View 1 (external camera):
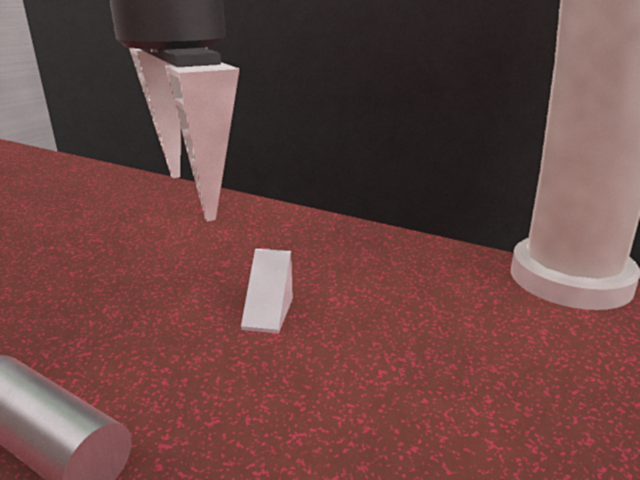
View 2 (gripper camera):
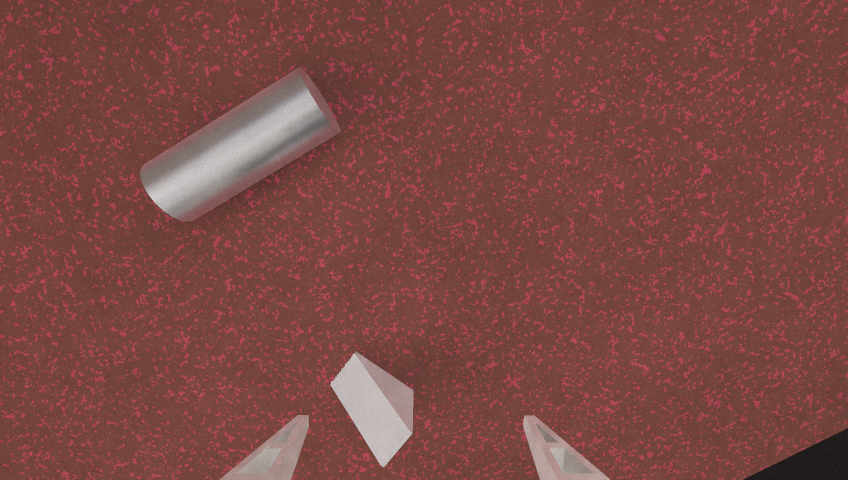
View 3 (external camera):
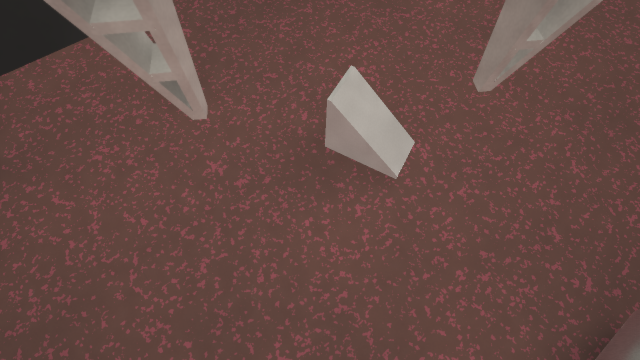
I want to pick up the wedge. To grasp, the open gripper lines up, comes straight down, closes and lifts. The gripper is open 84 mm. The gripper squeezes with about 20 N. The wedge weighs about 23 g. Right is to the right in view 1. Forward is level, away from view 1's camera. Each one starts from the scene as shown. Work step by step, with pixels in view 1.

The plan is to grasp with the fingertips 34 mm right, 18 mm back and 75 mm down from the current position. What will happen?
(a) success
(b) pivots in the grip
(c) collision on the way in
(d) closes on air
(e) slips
Open fingertips: (227, 280) and (269, 341)
Their height above the table: 12 mm
Way in: clear.
The fingers overlap it by 4 mm from their tips.
They meet a corner or a slope.
That's too steep for friction to hold.
Answer: e

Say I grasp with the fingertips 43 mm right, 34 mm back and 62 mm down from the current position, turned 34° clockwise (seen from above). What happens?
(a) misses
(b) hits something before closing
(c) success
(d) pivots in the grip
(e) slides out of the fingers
Open fingertips: (240, 343) and (270, 272)
Their height above the table: 26 mm
Way in: a finger hits the wedge at (273, 254).
Answer: b
